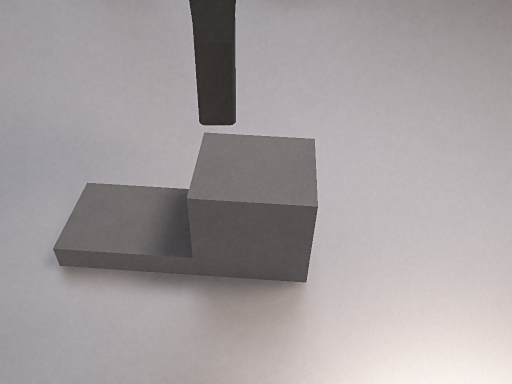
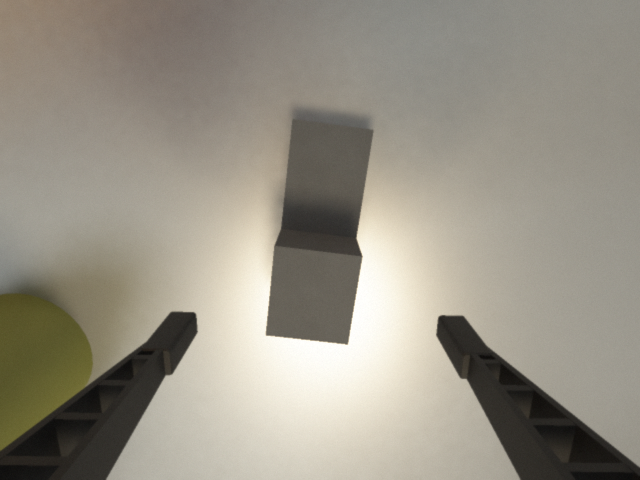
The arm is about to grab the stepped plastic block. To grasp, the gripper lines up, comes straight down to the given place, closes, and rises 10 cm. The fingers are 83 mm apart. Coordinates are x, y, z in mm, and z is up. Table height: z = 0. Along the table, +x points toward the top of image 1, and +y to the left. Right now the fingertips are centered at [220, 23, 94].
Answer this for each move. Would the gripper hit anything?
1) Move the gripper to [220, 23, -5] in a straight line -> Yes
